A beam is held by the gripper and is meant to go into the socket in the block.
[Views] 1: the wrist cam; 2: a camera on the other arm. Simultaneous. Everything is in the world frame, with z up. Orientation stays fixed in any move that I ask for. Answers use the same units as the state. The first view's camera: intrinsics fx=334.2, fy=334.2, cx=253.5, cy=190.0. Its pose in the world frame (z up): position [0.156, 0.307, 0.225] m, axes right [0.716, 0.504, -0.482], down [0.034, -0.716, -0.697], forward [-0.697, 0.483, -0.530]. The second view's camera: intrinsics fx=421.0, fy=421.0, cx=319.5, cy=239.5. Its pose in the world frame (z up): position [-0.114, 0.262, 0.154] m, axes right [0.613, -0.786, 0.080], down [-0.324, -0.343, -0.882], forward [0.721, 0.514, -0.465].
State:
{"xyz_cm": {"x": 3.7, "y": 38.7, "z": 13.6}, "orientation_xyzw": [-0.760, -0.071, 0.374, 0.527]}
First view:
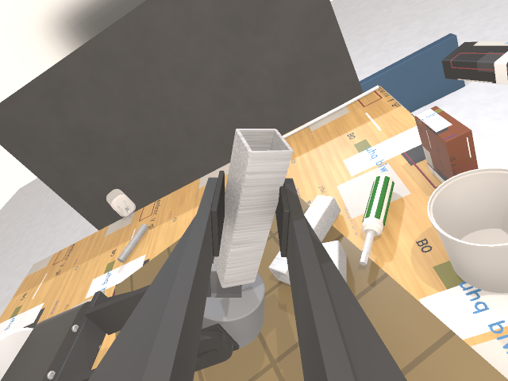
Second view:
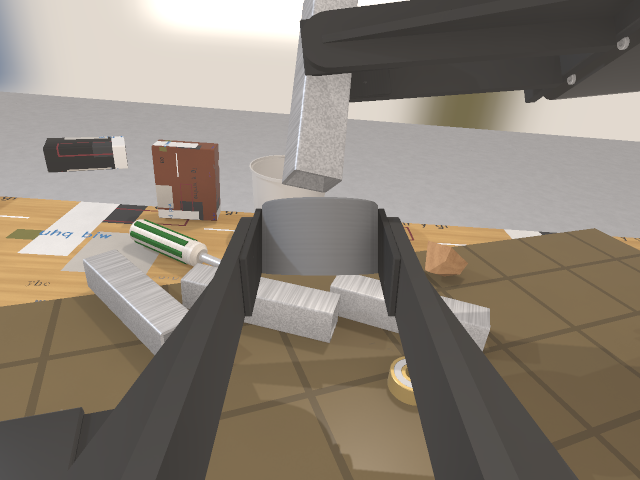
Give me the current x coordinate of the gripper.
3.7
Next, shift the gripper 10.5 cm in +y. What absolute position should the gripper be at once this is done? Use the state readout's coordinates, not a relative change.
{"x": 3.7, "y": 49.2, "z": 13.6}
